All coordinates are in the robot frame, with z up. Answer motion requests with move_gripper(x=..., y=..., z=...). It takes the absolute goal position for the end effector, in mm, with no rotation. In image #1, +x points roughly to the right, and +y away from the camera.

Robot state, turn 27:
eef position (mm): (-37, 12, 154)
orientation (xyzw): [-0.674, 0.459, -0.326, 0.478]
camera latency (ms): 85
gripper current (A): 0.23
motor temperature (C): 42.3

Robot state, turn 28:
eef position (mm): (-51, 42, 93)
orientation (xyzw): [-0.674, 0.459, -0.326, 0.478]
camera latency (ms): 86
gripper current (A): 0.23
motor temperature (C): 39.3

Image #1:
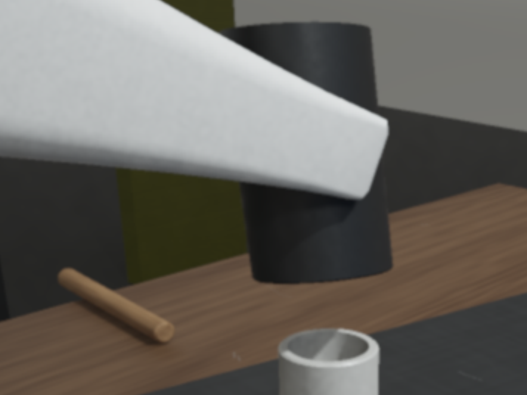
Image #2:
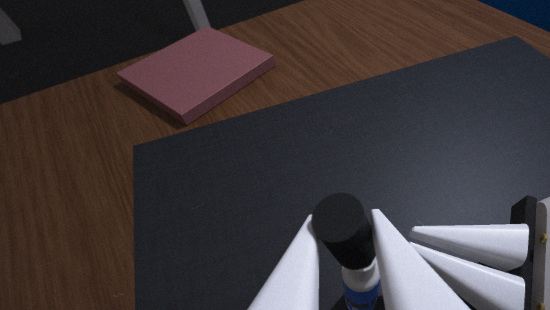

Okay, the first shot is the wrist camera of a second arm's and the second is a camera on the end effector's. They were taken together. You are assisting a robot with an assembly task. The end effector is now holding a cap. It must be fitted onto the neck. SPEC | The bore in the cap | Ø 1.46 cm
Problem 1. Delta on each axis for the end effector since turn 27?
(-14, 30, -61)
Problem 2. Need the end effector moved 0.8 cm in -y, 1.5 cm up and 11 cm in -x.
move_gripper(x=-161, y=34, z=108)
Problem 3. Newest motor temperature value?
39.3 C
